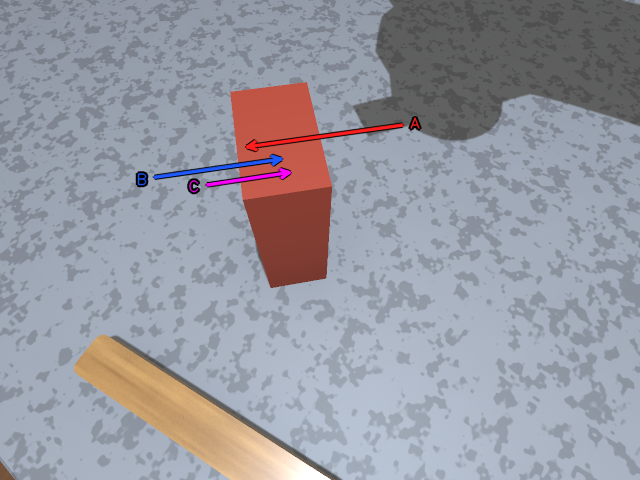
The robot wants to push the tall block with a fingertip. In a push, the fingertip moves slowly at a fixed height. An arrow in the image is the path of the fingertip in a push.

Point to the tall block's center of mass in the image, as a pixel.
(286, 200)
